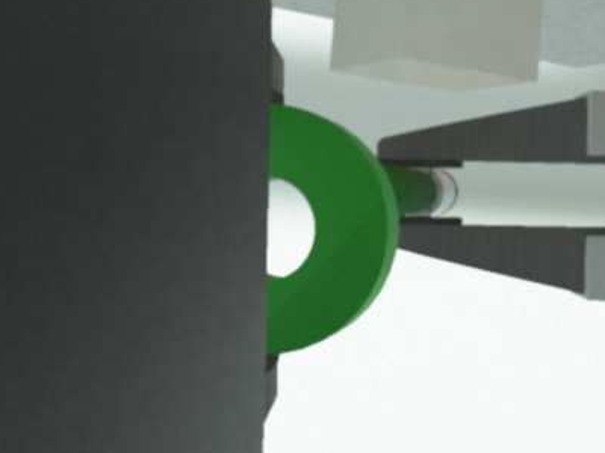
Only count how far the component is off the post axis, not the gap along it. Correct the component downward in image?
No
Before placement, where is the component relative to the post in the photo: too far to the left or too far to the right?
It's too far to the left.
